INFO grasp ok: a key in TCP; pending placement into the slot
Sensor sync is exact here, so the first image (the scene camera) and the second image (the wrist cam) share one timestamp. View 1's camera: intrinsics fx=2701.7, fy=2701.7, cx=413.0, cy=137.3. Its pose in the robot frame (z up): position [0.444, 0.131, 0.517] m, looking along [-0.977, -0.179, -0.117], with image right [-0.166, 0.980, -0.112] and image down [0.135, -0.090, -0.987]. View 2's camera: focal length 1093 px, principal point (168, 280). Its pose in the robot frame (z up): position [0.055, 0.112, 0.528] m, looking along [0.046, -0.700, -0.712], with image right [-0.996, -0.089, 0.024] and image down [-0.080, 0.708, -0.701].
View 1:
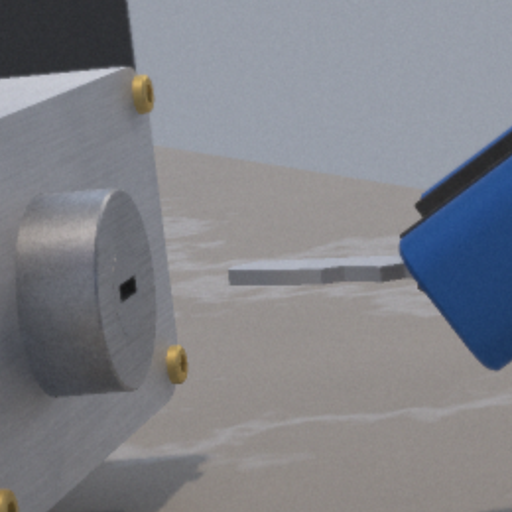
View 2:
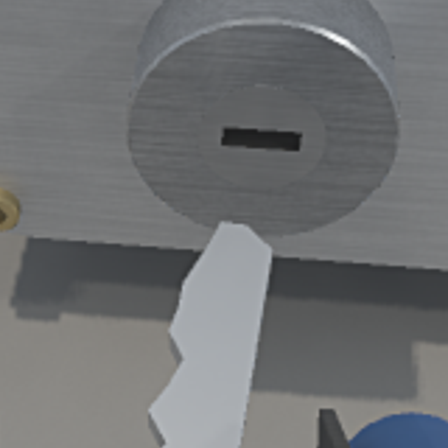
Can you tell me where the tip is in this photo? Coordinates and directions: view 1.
(231, 275)
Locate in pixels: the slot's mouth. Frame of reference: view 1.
(127, 289)
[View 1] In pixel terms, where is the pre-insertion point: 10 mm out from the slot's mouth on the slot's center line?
(190, 283)
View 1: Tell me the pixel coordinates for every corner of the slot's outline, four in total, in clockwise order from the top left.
(118, 285), (134, 274), (136, 292), (120, 303)
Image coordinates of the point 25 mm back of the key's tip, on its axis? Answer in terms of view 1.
(390, 268)
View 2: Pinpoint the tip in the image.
(232, 231)
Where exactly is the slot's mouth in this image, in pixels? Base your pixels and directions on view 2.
(261, 139)
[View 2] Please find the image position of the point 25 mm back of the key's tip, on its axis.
(192, 429)
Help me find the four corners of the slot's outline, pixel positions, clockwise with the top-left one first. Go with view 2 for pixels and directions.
(222, 126), (302, 132), (299, 151), (221, 145)
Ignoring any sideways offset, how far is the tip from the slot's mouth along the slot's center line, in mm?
17.1 mm
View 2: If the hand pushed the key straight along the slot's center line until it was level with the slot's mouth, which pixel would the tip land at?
(240, 129)
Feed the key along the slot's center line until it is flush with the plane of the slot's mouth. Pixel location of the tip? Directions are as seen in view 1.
(122, 284)
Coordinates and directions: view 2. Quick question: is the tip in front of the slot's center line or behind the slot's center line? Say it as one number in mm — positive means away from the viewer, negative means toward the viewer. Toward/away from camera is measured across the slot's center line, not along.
-1.2
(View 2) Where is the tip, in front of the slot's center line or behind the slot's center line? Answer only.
in front
